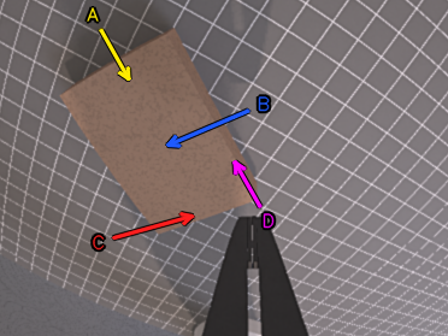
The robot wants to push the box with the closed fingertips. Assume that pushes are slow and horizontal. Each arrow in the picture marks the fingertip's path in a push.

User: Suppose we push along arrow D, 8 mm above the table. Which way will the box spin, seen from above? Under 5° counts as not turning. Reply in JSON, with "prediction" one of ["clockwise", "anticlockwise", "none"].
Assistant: {"prediction": "anticlockwise"}
